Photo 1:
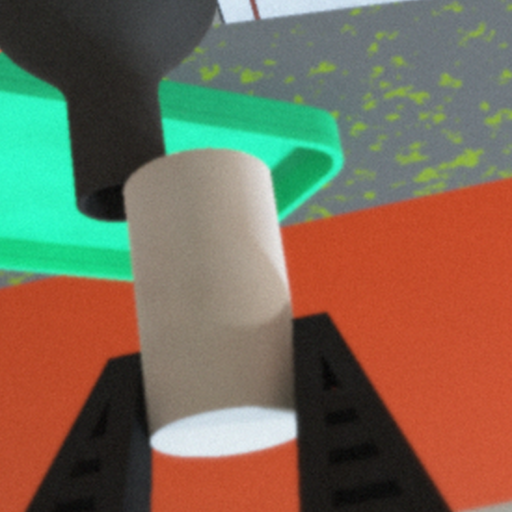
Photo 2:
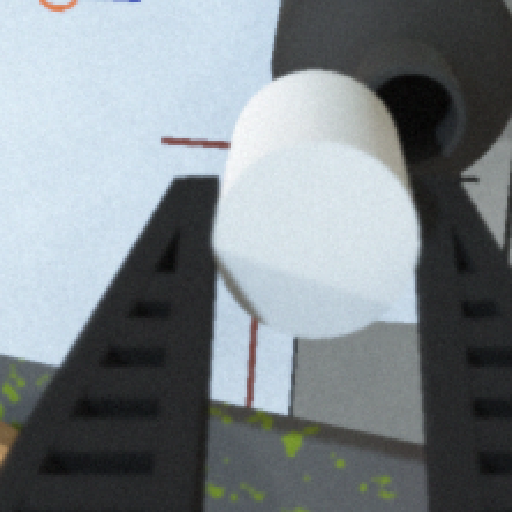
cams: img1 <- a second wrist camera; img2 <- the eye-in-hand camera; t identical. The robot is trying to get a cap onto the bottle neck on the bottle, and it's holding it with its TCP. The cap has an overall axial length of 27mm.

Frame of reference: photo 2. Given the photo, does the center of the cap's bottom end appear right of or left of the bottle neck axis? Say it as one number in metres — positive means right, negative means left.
-0.0089

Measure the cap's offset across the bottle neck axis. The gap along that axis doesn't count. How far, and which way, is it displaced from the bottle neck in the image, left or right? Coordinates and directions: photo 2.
8.9 mm left

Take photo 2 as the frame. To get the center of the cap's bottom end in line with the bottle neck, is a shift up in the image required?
yes
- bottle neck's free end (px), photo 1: [124, 202]
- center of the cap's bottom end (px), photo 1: [197, 183]
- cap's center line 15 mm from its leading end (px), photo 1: [214, 314]
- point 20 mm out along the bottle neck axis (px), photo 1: [144, 374]
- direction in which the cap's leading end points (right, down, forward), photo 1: [-0.13, -0.90, 0.41]
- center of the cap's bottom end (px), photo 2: [315, 152]
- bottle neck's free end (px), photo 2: [411, 118]
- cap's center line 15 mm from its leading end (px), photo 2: [315, 196]
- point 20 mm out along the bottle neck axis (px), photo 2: [426, 171]
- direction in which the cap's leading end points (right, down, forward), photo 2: [0.00, -0.20, 0.98]
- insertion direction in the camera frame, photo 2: [0.00, -0.19, 0.98]
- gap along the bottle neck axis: 0.0013 m
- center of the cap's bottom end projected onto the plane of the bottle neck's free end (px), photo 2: [315, 148]
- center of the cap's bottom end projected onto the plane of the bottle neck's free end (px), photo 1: [195, 172]

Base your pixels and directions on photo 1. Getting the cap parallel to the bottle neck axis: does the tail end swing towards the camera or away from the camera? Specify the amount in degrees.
1° away
